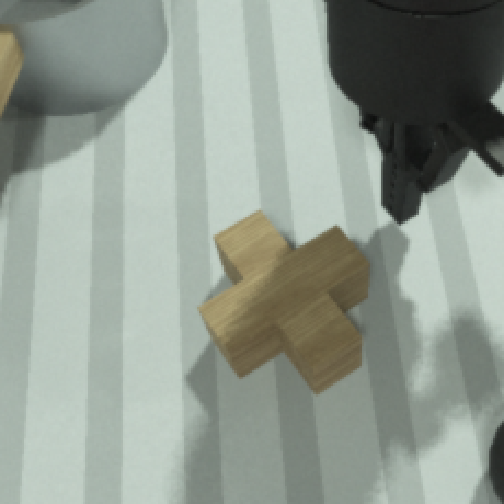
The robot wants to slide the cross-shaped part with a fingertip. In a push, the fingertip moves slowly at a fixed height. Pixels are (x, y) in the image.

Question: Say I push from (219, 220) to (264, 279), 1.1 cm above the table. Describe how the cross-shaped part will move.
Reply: It slides along with almost no turn.

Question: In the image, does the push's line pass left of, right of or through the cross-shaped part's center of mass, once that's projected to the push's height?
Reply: Through it

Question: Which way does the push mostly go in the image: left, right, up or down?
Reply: down
